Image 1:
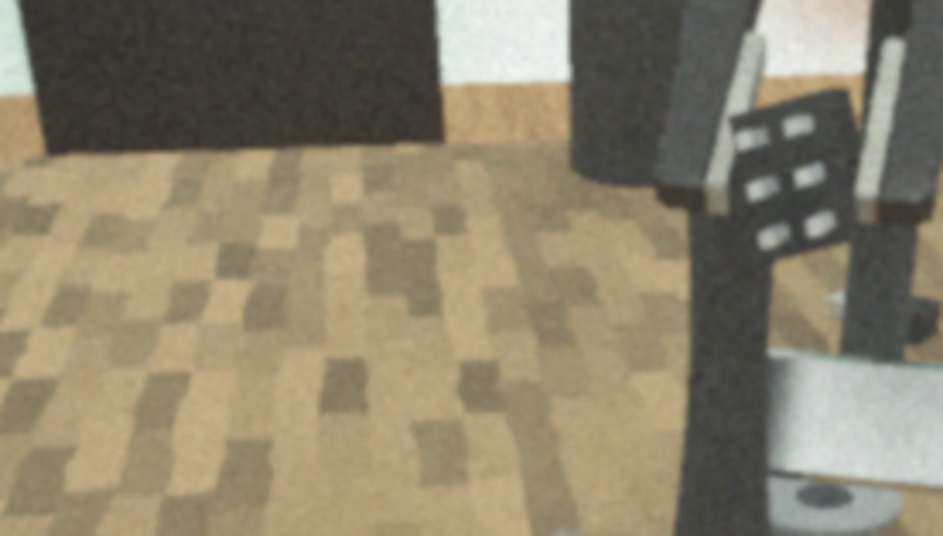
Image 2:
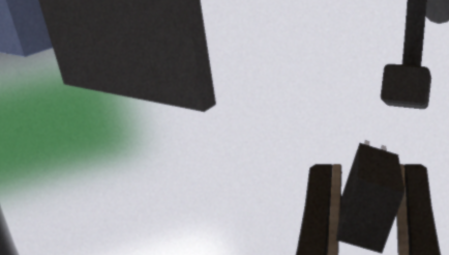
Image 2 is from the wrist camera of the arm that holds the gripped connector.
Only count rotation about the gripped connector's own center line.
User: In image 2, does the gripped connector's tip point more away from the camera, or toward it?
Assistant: Away
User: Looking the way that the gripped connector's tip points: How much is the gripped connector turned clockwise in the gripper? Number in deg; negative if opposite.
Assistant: 18
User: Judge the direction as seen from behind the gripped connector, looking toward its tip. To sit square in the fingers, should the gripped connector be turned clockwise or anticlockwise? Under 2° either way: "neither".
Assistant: Anticlockwise
